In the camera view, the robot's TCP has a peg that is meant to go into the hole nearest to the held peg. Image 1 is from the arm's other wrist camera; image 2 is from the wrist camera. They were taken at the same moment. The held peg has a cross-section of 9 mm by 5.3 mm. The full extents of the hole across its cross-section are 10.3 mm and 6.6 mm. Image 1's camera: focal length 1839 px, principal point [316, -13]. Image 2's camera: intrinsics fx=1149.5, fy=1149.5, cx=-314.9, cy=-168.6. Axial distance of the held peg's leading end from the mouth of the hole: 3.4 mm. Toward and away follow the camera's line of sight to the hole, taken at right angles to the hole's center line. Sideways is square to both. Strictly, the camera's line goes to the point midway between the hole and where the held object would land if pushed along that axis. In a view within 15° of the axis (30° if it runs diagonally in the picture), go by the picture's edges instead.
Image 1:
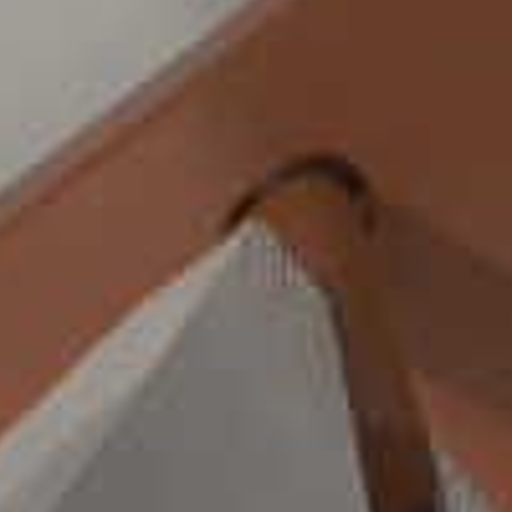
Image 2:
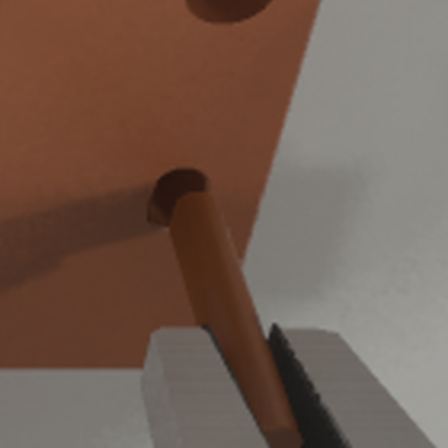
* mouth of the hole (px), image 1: [299, 222]
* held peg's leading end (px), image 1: [288, 232]
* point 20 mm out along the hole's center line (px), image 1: [295, 323]
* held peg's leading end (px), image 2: [193, 218]
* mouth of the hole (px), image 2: [178, 200]
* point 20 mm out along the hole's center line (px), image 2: [245, 328]
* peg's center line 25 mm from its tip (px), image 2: [249, 391]
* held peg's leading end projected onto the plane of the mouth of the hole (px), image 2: [183, 198]
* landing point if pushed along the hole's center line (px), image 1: [289, 217]
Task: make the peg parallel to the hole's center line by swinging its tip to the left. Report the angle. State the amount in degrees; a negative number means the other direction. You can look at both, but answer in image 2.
7.8
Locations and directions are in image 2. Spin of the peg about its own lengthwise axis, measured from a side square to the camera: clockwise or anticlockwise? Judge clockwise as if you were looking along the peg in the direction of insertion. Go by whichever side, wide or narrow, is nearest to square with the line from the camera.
clockwise
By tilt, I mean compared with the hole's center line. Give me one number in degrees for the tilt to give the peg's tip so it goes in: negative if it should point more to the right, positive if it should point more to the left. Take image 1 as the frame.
-6.1°
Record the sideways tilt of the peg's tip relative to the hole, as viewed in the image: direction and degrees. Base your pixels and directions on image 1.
Left, 6.1°
